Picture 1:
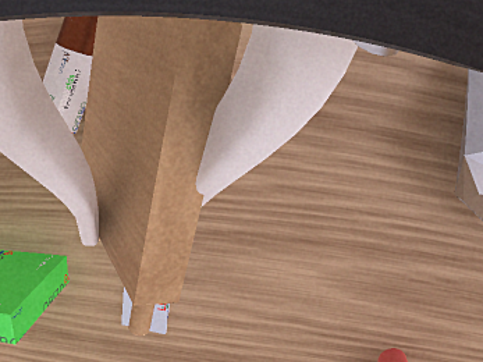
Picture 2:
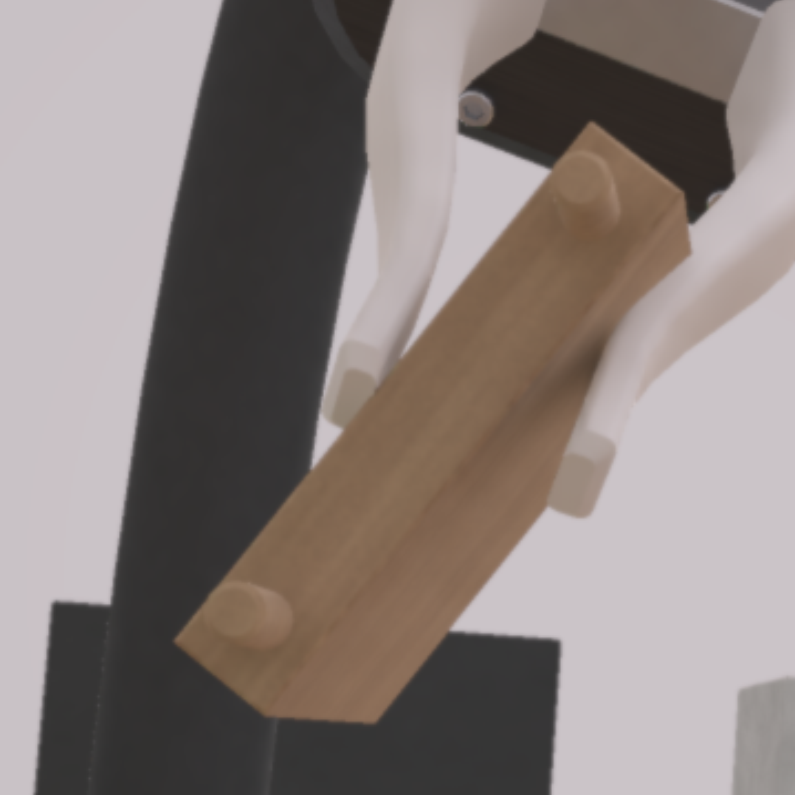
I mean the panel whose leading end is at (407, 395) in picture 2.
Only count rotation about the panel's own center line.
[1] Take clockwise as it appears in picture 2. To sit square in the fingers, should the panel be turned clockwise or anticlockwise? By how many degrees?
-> anticlockwise, 18 deg
